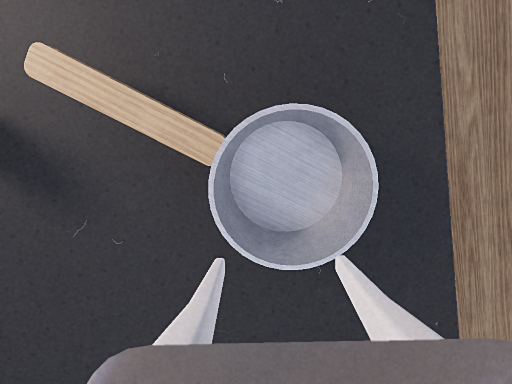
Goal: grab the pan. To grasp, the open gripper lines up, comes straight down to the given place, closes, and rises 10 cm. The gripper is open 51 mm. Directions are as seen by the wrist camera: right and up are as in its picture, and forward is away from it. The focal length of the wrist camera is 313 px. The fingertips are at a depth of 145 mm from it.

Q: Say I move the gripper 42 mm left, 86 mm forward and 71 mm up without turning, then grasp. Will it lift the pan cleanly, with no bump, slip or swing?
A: No

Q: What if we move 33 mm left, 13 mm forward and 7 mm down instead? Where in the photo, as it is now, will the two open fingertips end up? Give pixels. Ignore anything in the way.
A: [160, 273] and [262, 271]

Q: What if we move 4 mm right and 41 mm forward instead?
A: [238, 248] and [324, 247]
